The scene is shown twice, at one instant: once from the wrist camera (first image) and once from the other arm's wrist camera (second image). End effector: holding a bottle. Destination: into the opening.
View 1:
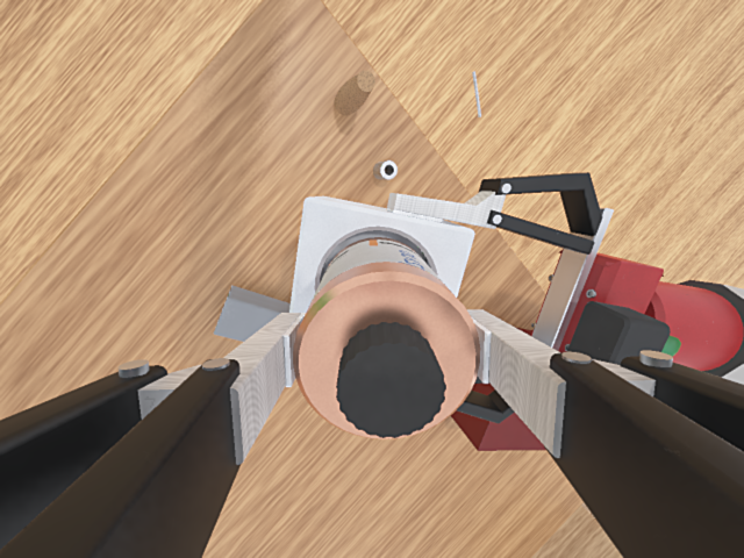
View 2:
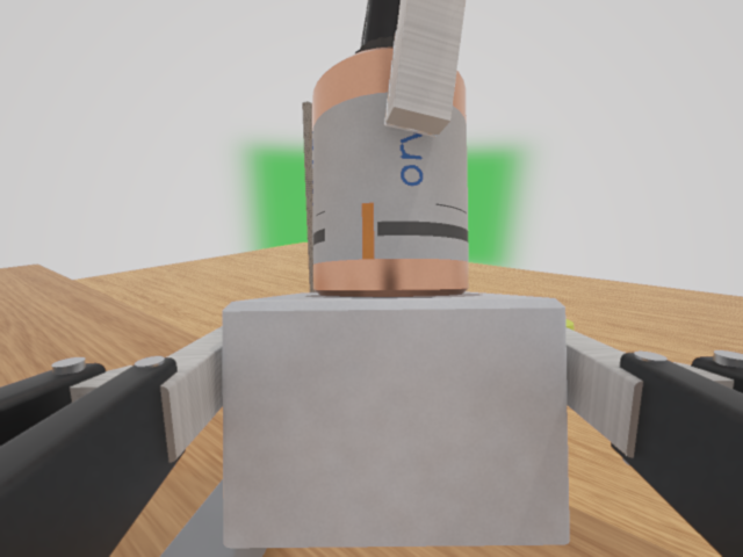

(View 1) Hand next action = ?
It's lined up and straight, so push it straight in.
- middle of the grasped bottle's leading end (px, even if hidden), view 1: [377, 290]
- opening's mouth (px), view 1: [376, 288]
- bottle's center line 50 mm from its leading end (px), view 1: [383, 335]
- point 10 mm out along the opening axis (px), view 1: [377, 295]
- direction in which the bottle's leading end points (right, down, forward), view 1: [-0.02, -0.27, 0.96]
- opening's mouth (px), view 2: [392, 294]
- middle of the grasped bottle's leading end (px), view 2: [390, 294]
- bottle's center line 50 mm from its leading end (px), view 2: [388, 153]
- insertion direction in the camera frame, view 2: [0.01, 1.00, -0.01]
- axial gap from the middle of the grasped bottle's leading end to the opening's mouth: 0 mm
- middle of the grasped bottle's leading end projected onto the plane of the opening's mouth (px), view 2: [390, 294]
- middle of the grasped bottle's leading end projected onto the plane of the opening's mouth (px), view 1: [377, 290]
